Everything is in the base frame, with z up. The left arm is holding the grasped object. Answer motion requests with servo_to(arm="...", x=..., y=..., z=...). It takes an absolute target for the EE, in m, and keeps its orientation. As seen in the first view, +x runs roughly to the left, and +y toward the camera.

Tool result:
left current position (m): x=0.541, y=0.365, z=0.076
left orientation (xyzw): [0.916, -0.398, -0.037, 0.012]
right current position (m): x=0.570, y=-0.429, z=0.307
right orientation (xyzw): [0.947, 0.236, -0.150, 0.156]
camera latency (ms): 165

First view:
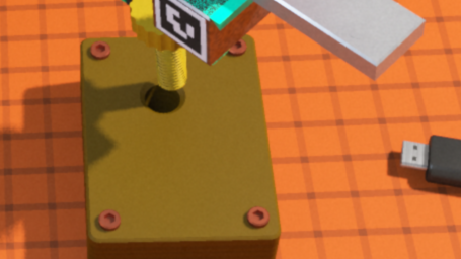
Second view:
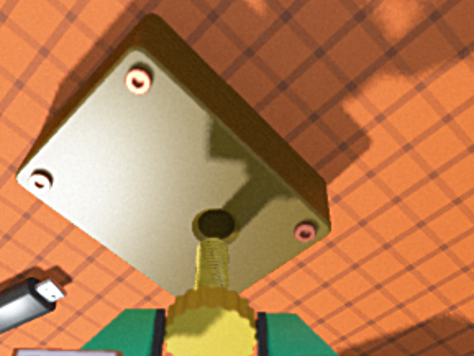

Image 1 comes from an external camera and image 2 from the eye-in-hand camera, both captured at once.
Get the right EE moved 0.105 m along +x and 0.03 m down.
servo_to(arm="right", x=0.675, y=-0.429, z=0.277)
